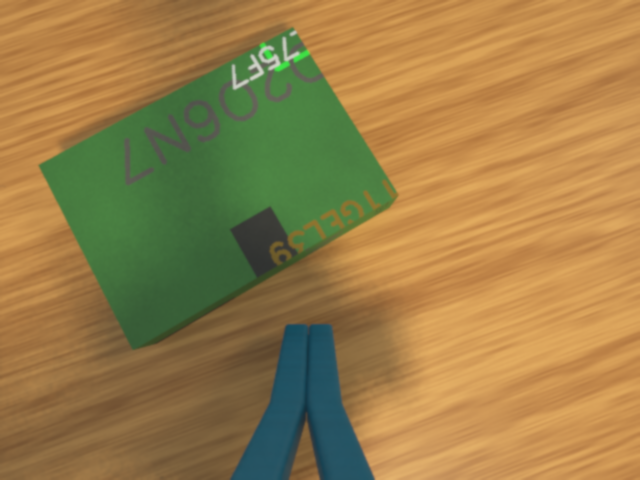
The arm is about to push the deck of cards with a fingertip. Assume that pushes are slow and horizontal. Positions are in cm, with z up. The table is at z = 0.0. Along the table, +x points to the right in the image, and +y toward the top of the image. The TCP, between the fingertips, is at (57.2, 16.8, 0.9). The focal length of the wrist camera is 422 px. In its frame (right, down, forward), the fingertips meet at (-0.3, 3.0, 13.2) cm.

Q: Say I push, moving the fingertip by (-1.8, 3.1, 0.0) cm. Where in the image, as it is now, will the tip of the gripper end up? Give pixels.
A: (252, 237)

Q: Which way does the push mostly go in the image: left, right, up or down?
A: up

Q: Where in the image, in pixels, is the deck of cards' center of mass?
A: (224, 187)

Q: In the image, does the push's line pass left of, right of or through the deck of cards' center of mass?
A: Through it

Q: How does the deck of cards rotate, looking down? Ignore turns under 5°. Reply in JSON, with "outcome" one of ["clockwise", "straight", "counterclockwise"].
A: {"outcome": "straight"}

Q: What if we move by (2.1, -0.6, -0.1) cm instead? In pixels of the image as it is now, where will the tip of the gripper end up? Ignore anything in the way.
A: (374, 355)
